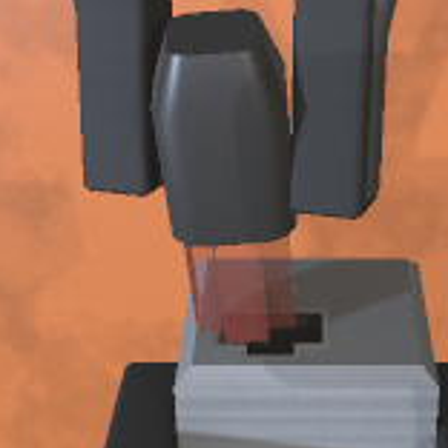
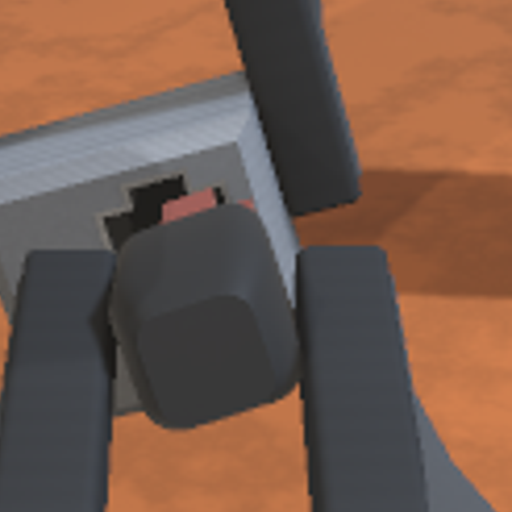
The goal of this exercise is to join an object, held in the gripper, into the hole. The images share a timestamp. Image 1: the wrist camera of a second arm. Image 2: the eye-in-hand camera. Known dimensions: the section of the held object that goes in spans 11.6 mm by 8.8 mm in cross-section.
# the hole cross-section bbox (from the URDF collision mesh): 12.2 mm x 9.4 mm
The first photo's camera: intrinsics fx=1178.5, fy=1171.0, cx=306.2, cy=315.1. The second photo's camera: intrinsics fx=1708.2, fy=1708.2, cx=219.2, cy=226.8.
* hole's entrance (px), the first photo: [271, 328]
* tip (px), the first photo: [247, 313]
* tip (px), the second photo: [205, 247]
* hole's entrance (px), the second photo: [171, 234]
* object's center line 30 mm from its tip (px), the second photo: [206, 335]
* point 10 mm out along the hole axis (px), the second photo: [168, 275]
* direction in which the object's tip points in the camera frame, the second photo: [-0.01, -0.23, 0.97]
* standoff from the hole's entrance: 1.0 mm
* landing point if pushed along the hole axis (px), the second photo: [205, 243]
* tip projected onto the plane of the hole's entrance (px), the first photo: [247, 320]
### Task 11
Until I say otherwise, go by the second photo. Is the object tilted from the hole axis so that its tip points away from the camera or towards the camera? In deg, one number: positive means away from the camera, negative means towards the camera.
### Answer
9
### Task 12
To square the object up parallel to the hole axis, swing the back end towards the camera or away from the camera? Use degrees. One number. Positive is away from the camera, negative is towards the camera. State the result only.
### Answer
9
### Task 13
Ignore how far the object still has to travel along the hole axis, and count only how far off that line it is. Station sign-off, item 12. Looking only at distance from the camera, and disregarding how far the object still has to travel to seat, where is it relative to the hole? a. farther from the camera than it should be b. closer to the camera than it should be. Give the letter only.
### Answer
a
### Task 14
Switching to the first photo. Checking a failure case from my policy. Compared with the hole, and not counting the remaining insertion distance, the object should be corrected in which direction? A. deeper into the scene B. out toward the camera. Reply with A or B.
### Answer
B
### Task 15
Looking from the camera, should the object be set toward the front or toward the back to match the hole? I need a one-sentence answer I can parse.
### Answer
It should be set toward the front.
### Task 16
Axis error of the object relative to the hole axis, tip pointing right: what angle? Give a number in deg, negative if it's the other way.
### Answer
4
